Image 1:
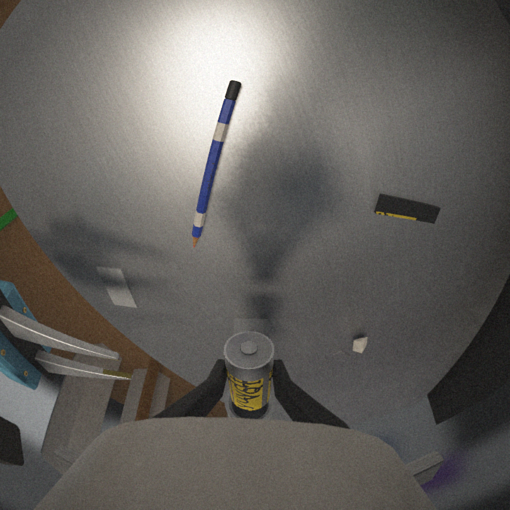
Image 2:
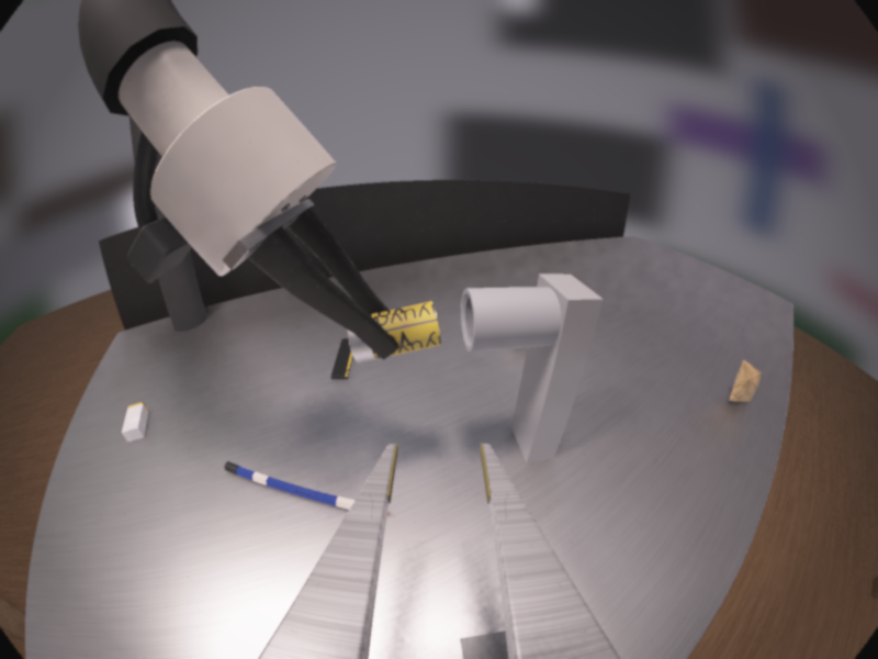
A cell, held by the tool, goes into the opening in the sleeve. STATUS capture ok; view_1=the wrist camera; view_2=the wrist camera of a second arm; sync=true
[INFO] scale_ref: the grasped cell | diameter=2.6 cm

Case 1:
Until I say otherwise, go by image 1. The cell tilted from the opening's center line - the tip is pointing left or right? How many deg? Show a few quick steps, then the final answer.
Tip at [250, 393]
50 mm back along its center line: [248, 348]
If it were straight, that would be at [250, 363]
The difference has a component of 1.9 px left
At about 2.02 px/mm, that's 1.9 / 2.02 = 0.9 mm
Its tail end leans asin(0.9 / 50) = 1° that way, so its tip points right
So: Right, 1 degree

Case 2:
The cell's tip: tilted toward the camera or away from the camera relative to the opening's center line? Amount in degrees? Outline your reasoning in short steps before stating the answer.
If it were straight, the cell would be seen about 18° from end-on
It's seen about 28° from end-on
Its tail end leans 28 - 18 = 10° away from the camera, so its tip points toward the camera
So: Toward, 10 degrees
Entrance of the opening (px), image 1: [250, 402]
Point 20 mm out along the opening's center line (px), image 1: [250, 394]
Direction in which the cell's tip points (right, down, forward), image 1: [0.00, 0.89, 0.46]
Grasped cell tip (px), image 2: [436, 323]
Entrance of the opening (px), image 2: [467, 320]
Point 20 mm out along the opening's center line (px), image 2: [433, 321]
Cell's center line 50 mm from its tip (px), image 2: [353, 341]
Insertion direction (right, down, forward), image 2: [0.99, -0.05, 0.13]
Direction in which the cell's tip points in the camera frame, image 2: [0.98, -0.21, 0.06]
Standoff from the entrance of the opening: 17.9 mm
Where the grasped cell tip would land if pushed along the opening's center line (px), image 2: [467, 321]
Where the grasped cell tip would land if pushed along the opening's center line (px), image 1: [250, 400]

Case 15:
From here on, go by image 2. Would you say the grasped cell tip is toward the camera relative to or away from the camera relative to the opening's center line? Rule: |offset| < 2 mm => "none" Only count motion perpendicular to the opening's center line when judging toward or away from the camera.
none

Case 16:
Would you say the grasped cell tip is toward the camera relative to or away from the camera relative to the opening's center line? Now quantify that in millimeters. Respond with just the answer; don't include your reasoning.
Away, 0.5 mm
